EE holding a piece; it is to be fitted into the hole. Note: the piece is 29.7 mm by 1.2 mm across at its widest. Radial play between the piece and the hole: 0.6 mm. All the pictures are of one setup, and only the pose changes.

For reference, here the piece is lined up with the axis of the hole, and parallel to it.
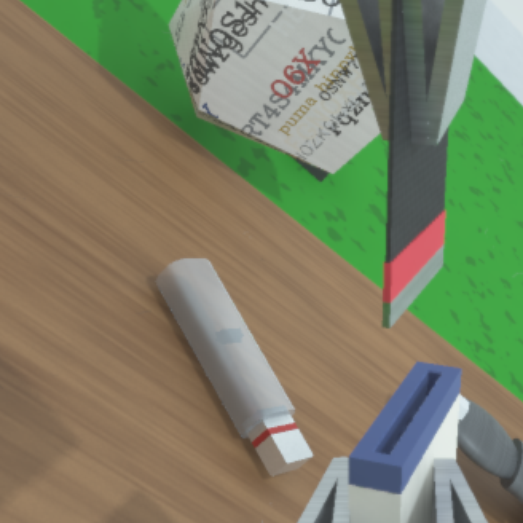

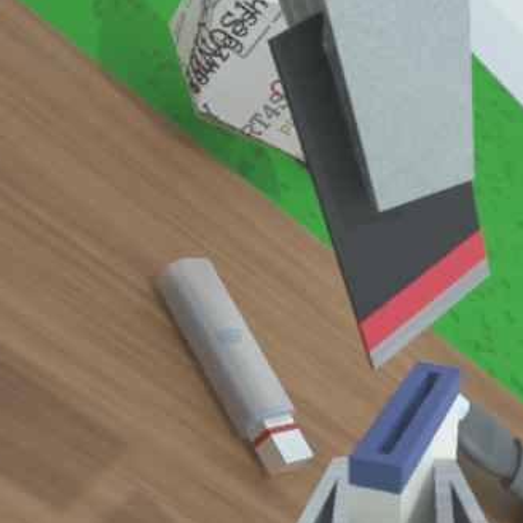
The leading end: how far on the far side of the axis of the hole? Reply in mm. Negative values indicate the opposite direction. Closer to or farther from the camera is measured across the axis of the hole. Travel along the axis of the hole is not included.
11
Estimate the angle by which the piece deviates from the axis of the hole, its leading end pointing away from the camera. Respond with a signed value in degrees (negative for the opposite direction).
16.3
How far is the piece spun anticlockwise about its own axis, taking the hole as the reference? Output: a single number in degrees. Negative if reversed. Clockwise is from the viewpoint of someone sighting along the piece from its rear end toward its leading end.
-28.8
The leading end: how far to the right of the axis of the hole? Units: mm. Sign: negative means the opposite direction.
3
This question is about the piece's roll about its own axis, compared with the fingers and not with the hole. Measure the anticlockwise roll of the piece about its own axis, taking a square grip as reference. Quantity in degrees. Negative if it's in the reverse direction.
21.6
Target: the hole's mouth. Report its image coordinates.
(410, 408)
